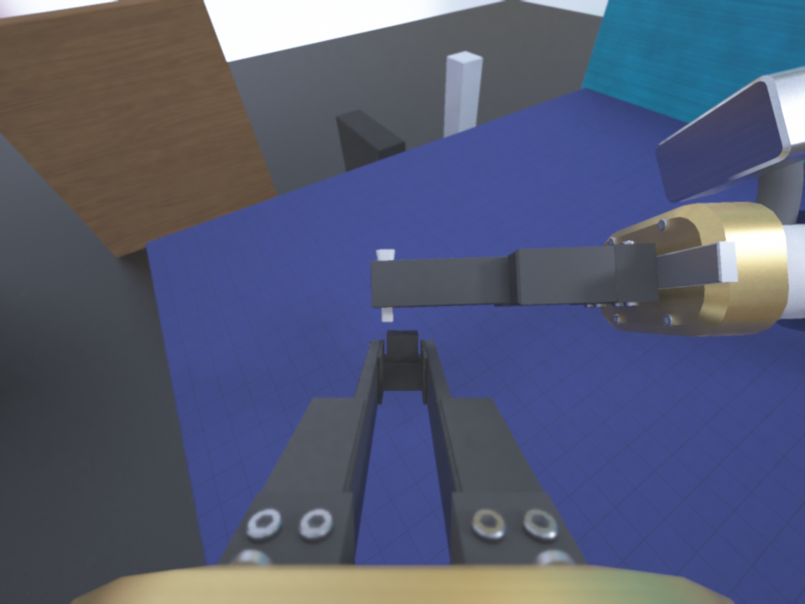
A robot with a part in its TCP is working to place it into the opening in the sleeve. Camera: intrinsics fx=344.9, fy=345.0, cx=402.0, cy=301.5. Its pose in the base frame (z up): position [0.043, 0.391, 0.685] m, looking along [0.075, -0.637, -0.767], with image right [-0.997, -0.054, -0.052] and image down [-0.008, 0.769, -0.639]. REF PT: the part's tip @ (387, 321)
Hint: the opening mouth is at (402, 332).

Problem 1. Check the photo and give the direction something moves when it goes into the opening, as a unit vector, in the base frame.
[0.00, 0.70, -0.72]

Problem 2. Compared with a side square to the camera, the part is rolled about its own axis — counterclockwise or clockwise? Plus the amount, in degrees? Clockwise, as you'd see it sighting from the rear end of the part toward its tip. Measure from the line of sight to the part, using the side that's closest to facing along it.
Hard to tell from this view: probably between 31.0° clockwise and 11.0° counterclockwise. I'd look again from closer, or from another side.

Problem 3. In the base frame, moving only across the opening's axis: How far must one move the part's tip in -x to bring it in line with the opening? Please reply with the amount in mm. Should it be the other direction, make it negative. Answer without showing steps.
7.1

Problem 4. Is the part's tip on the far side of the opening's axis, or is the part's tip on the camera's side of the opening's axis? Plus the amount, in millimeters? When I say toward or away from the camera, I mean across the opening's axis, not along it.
Can't tell exactly from this view: somewhere between 2.0 mm to the far side and 12.0 mm to the far side. A closer look or another angle would help.

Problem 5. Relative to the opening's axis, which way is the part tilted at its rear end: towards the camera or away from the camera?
Away

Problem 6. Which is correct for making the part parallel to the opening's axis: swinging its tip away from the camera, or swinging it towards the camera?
Away

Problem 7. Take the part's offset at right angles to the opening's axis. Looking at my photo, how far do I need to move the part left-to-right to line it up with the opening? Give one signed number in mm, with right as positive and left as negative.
+6.6 mm

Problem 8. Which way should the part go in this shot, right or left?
It should go right.

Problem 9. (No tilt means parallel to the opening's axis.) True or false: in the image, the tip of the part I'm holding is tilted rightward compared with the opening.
True

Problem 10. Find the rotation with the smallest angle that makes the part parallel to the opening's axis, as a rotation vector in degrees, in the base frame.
[-8, -2, -2]

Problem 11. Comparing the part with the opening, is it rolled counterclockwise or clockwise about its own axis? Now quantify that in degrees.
Can't tell exactly from this view: somewhere between 27.0° clockwise and 15.0° counterclockwise. A closer look or another angle would help.

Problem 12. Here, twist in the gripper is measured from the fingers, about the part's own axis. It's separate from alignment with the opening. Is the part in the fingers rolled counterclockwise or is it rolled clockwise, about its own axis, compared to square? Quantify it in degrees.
Can't tell exactly from this view: somewhere between 6.0° clockwise and 37.0° counterclockwise. I'd look again from closer, or from another side.

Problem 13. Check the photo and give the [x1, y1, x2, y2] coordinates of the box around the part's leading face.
[382, 321, 393, 321]

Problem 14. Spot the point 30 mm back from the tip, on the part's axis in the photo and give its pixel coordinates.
(385, 255)

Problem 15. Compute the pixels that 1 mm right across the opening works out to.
2.3

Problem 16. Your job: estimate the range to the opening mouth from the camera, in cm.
15.2 cm

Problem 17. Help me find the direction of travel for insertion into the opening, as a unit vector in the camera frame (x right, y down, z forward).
[0.00, 0.99, 0.11]

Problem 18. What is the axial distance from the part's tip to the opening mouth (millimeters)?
3.9 mm

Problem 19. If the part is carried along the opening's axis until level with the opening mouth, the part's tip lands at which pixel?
(387, 330)

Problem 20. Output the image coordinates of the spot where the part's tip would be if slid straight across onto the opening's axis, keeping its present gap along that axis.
(402, 323)

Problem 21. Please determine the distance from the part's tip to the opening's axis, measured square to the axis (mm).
8.7 mm
